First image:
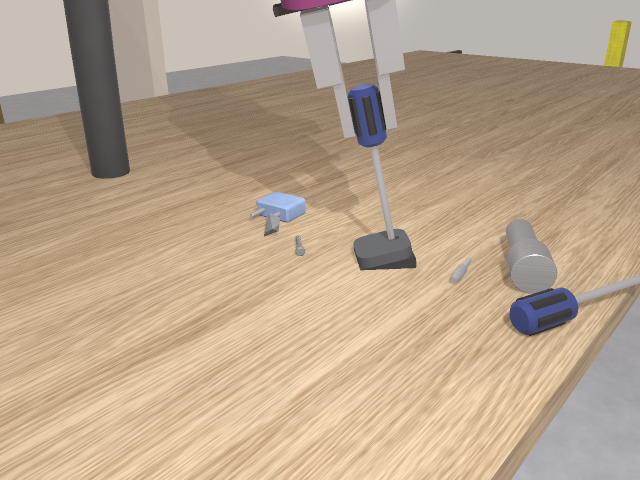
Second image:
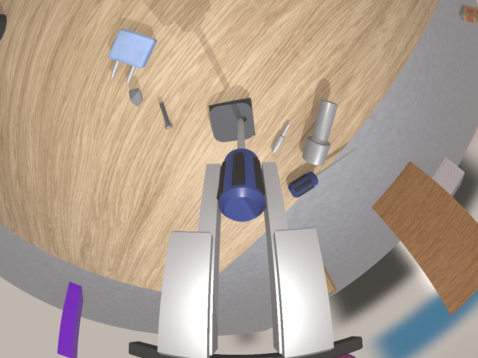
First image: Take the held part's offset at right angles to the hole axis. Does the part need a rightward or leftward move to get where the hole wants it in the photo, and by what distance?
Rightward, 3.1 mm

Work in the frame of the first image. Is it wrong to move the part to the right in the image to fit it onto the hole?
No

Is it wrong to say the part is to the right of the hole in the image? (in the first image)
Yes
